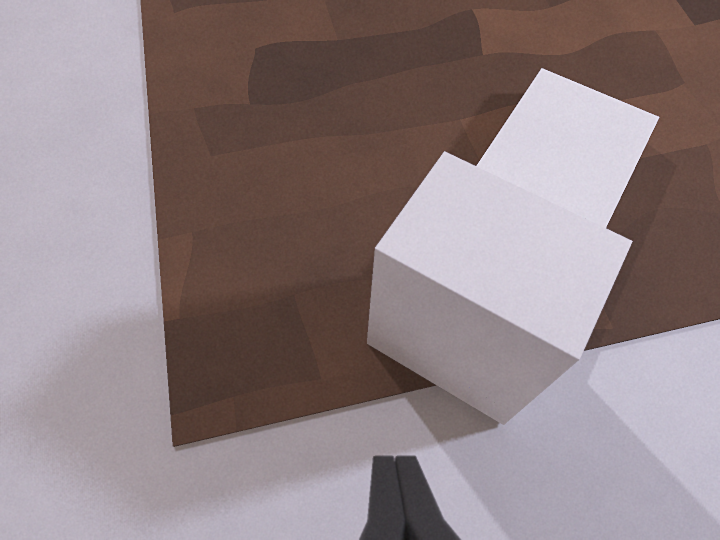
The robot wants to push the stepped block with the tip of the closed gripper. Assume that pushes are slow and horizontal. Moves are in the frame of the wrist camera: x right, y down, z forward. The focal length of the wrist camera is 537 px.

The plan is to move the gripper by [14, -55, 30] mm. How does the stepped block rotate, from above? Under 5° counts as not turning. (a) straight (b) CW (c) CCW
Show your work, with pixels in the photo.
The push goes from [394, 491] to [439, 245].
In the photo, it goes mostly up.
The center of mass is at [507, 249]. Projected to the push's height, it's at [540, 186].
The push's line passes left of the center of mass.
Pushing up, left of the center of mass, turns it clockwise.
Answer: b

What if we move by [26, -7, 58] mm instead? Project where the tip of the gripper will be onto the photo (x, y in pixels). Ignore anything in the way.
[462, 397]

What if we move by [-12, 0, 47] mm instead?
[345, 428]

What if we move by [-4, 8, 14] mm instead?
[373, 501]

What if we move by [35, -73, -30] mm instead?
[620, 114]

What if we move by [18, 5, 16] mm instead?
[464, 484]

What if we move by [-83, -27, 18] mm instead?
[60, 353]

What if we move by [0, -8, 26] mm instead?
[386, 419]
